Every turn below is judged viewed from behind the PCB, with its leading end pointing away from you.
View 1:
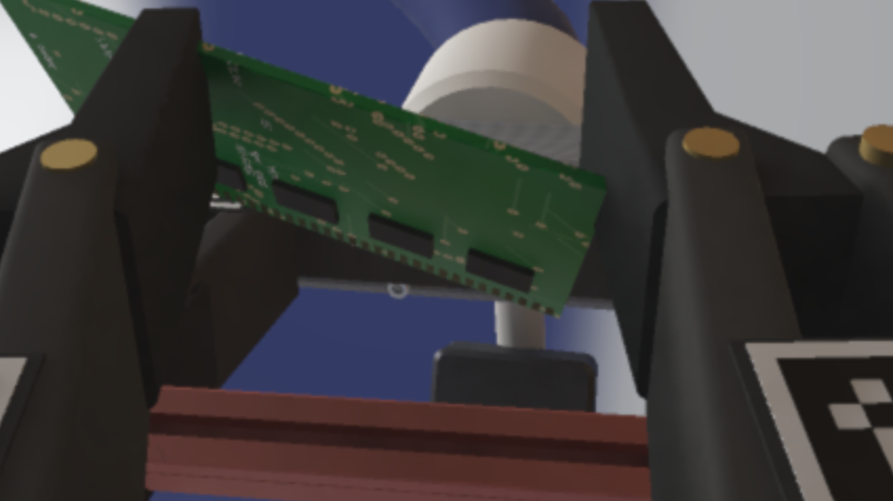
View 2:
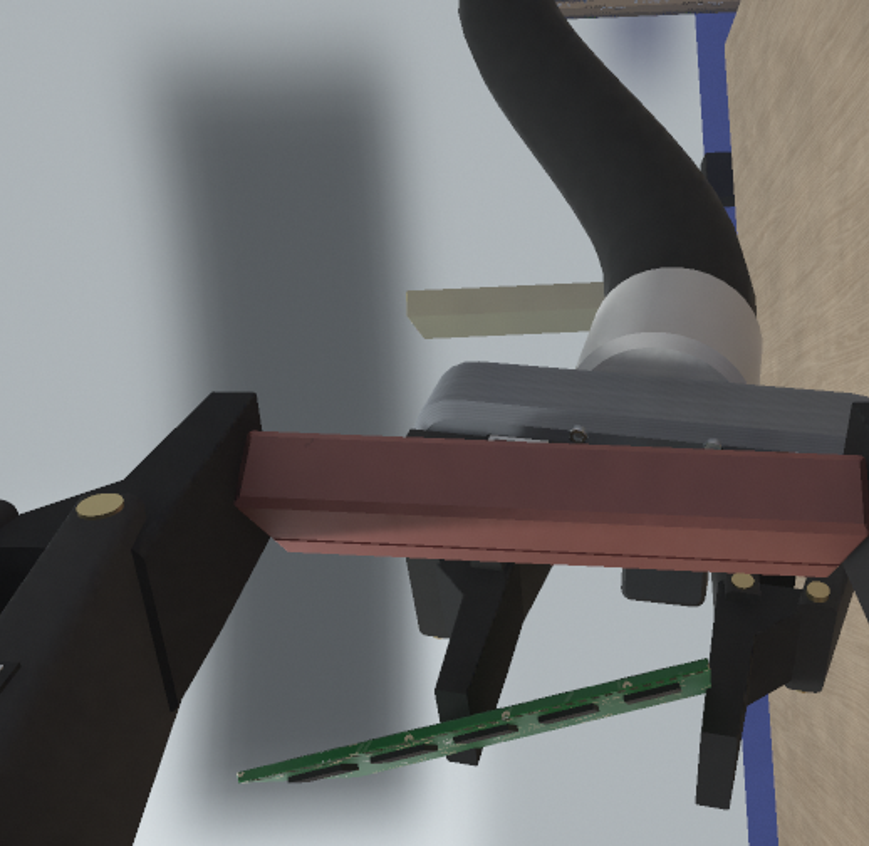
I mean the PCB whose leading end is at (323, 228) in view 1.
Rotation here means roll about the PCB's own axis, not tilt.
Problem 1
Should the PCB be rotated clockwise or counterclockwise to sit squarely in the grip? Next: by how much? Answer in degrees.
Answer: counterclockwise, 21 degrees

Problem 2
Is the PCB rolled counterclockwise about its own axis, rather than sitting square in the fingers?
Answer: no
